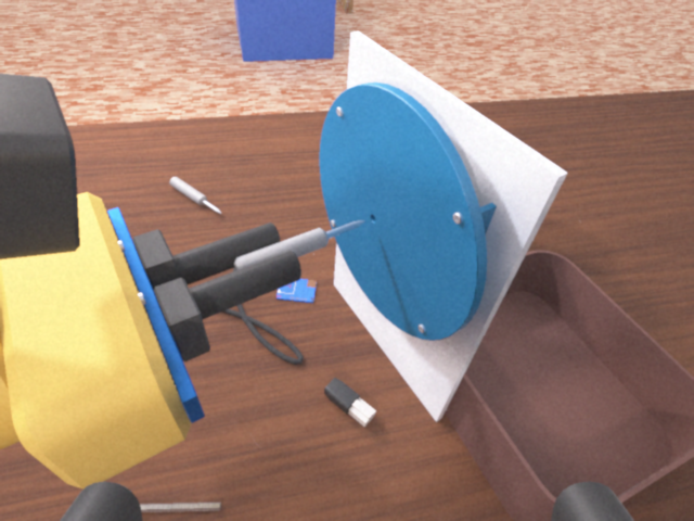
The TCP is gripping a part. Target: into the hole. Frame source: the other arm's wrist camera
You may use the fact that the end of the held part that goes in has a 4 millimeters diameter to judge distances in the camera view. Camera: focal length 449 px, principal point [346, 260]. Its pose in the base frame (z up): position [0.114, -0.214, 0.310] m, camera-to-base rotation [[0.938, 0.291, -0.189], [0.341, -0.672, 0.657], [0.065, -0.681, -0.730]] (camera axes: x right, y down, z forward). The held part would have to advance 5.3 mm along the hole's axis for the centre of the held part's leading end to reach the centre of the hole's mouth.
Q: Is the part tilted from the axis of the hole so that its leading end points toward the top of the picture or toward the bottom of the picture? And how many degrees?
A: 0 deg

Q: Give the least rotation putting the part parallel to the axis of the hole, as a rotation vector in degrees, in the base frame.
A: [0, 0, 0]

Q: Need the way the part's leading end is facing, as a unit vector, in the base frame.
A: [0.62, 0.78, 0.00]

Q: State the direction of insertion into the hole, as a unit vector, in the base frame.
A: [0.62, 0.78, 0.00]

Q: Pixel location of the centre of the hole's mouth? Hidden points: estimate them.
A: [373, 218]

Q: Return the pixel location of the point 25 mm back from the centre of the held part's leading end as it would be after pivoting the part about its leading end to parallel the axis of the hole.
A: [327, 235]

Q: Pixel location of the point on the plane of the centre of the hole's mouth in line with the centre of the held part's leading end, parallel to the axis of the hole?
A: [372, 218]

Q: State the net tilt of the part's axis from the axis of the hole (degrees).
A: 0 deg

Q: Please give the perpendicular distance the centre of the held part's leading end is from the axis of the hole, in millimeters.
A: 0.2 mm
